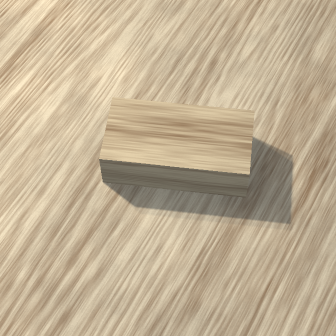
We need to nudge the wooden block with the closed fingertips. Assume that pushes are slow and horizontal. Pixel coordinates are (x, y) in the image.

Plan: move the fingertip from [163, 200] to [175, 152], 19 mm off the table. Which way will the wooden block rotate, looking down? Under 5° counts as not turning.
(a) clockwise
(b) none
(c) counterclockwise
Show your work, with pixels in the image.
In the image, it goes mostly up.
The center of mass is at [178, 146].
The push's line passes through the center of mass.
Pushing up, through the center of mass, slides it with almost no turn.
Answer: b
